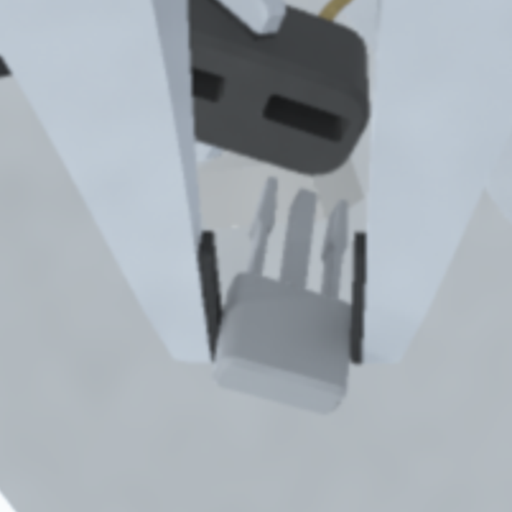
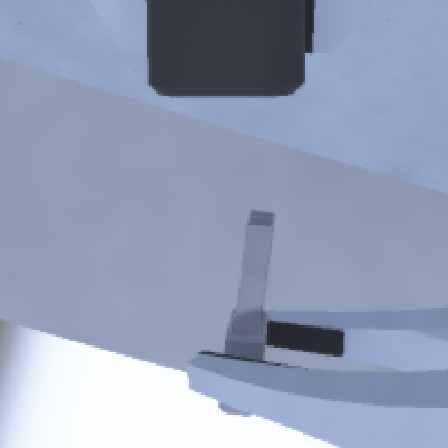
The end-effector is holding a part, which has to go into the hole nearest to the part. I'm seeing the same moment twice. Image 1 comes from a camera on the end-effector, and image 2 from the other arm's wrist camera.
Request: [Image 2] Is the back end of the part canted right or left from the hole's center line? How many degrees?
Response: 8 degrees left
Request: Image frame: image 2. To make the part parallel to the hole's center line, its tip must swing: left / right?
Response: left
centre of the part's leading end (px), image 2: [261, 218]
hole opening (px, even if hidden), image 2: [249, 75]
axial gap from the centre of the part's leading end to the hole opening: 31.0 mm
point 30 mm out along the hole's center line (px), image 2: [250, 212]
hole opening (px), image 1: [306, 118]
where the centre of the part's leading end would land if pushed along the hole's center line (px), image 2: [261, 75]
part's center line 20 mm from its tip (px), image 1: [292, 279]
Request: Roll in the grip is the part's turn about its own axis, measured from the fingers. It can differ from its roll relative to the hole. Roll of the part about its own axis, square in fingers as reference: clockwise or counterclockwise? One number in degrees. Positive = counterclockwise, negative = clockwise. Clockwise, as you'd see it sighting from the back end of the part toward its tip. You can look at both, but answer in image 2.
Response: -21
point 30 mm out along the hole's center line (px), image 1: [303, 205]
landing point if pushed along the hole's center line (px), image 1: [307, 108]
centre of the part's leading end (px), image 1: [303, 198]
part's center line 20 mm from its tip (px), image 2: [250, 304]
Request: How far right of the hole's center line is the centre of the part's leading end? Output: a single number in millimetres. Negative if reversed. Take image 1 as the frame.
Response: 0.1
